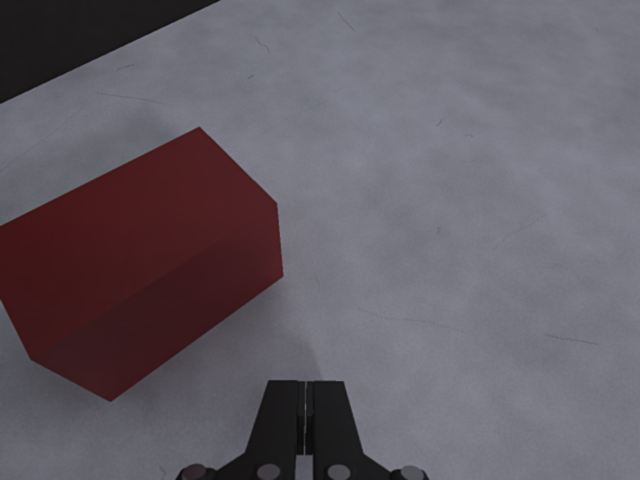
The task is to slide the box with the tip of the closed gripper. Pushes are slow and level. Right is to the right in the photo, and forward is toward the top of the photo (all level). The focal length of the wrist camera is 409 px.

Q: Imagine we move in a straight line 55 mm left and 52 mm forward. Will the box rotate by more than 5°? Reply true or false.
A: true

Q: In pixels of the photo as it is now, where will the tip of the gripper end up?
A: (163, 254)
